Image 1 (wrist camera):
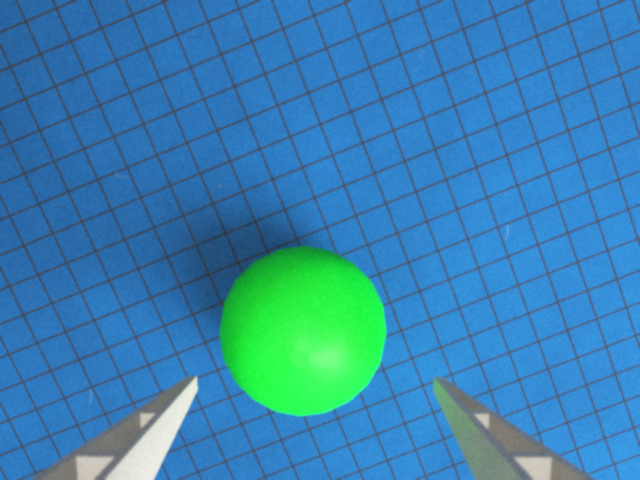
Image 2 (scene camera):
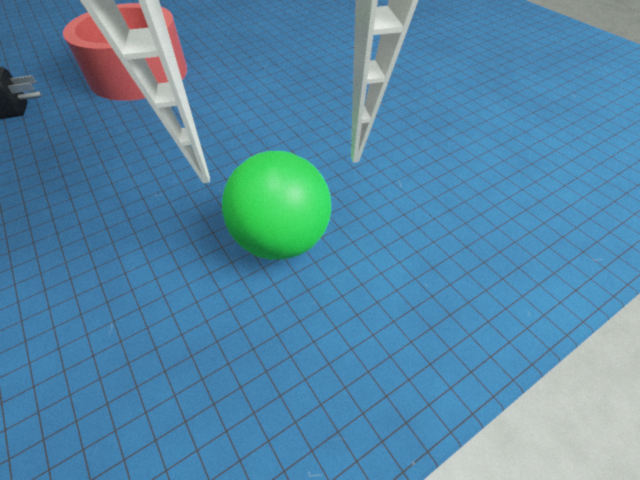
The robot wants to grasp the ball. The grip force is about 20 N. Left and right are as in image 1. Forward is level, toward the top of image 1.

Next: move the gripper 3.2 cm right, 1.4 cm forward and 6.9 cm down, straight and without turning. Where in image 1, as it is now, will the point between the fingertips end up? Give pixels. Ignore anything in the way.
(382, 289)

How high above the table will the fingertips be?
-0.4 cm

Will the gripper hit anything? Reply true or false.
true

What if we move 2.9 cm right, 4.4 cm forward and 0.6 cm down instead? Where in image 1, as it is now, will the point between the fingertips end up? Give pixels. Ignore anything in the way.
(407, 241)

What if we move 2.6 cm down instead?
(315, 353)

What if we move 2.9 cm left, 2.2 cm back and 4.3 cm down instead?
(246, 388)

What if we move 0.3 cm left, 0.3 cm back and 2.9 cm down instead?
(307, 356)
